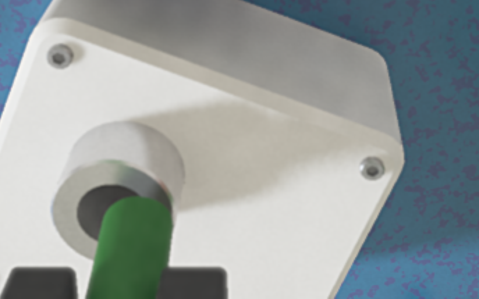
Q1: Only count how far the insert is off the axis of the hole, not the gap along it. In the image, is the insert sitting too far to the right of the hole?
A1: Yes

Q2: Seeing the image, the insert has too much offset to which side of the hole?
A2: The right

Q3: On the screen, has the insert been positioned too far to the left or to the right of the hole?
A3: It has been positioned too far to the right.

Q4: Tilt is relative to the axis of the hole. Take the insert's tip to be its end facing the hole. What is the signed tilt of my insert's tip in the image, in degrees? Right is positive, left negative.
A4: -3°

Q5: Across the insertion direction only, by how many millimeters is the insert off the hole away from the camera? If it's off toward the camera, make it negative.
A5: -1.8 mm
